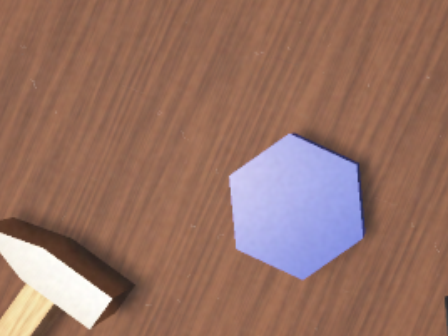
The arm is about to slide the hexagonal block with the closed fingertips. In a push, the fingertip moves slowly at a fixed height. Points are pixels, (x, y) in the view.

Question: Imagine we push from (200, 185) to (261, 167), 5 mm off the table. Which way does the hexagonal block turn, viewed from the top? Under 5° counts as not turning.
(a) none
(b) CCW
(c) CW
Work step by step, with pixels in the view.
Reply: In the view, it goes mostly right.
The center of mass is at (298, 205).
The push's line passes above the center of mass.
Pushing right, above the center of mass, turns it clockwise.
Answer: c
